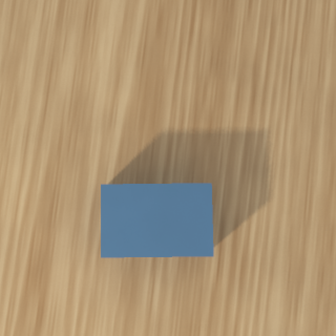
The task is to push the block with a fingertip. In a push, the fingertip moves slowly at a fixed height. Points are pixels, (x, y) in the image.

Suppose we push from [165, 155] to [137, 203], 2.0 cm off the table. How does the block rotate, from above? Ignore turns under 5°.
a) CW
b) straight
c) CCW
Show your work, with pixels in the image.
In the image, it goes mostly down.
The center of mass is at [155, 220].
The push's line passes left of the center of mass.
Pushing down, left of the center of mass, turns it counterclockwise.
Answer: c
